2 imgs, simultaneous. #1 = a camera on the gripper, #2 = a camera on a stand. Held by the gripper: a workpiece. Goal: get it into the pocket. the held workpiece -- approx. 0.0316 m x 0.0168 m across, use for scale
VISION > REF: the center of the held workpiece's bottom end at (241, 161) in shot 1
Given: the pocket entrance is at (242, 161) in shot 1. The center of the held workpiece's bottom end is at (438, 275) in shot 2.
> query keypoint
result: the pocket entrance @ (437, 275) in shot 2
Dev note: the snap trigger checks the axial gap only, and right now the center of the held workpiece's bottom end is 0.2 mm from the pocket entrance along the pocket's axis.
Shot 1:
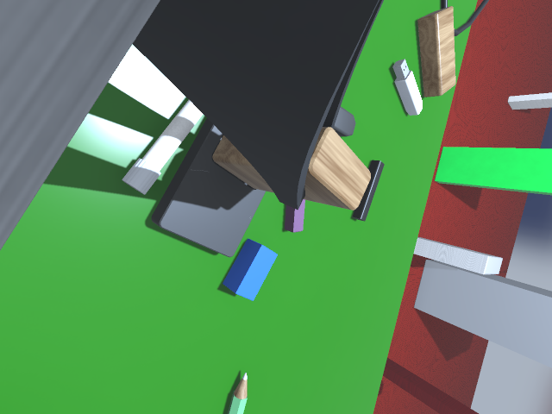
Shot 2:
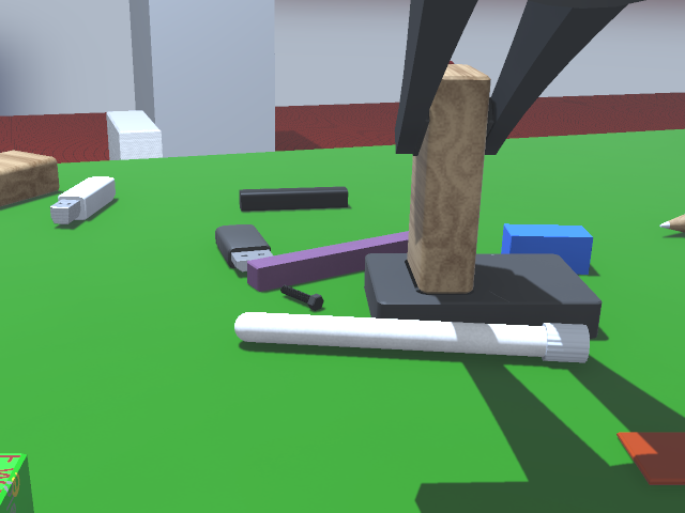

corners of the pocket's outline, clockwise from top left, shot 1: (226, 127), (271, 163), (256, 192), (209, 159)
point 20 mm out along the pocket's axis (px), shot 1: (266, 164)
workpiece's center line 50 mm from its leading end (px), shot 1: (313, 168)
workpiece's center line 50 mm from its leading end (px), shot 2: (449, 120)
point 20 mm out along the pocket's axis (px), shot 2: (441, 216)
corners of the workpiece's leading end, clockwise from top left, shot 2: (408, 259), (452, 260), (471, 293), (422, 293)
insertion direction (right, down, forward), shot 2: [-0.02, 0.94, 0.33]
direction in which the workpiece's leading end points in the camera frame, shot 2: [-0.03, 0.94, 0.33]
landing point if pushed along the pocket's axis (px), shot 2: (438, 276)
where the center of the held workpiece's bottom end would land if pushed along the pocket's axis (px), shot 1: (241, 161)

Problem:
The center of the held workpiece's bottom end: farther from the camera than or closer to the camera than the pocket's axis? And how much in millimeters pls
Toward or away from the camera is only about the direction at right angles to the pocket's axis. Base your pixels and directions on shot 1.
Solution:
closer, 0.6 mm
